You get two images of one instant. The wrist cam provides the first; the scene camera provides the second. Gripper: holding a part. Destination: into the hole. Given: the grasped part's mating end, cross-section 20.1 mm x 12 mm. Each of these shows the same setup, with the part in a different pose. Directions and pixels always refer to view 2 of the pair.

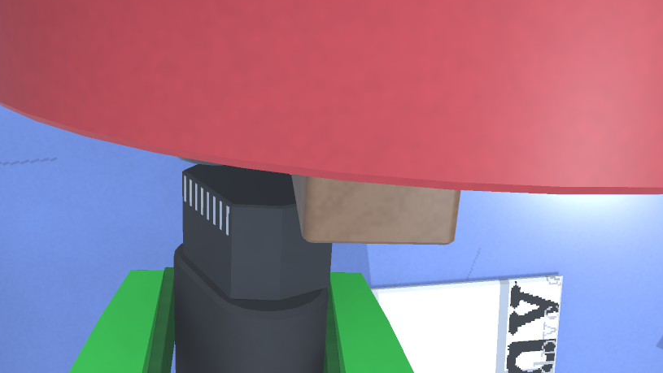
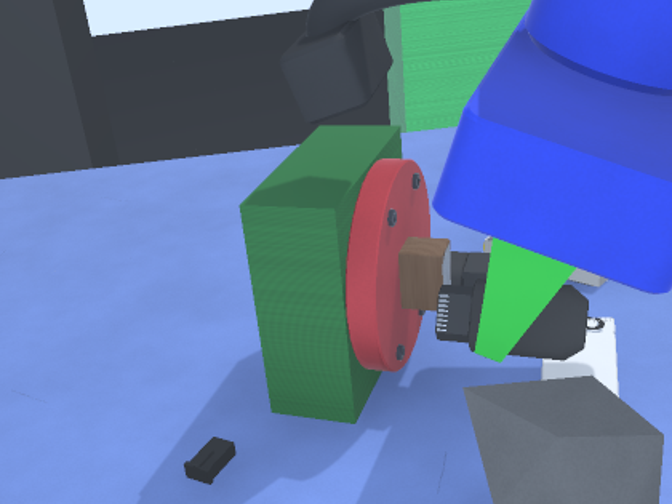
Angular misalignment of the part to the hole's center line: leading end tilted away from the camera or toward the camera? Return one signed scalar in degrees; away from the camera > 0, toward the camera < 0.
0
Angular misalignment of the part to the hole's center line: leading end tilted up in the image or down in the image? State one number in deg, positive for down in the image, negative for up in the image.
0
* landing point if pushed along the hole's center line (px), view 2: (439, 312)

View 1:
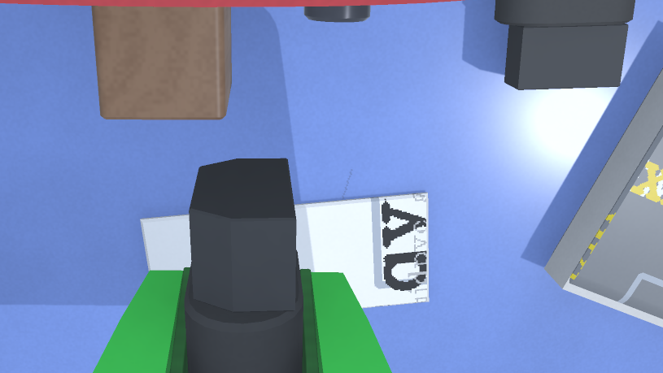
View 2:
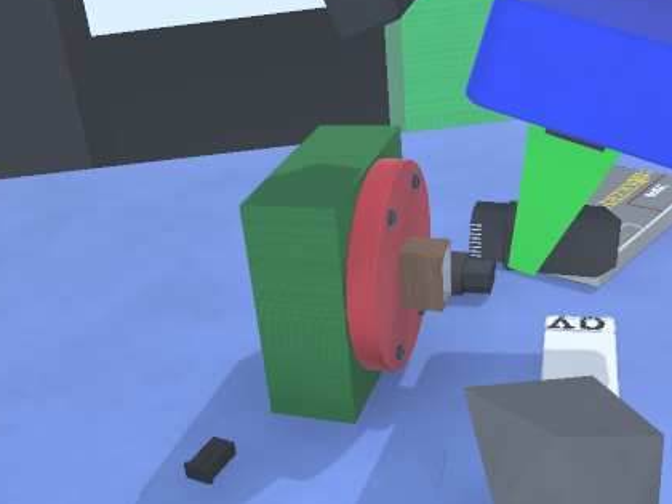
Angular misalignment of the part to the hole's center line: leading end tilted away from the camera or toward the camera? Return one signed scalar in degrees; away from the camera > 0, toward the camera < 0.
-1
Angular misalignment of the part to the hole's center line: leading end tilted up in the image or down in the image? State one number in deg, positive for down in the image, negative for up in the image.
-1
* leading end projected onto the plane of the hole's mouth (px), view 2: (451, 231)
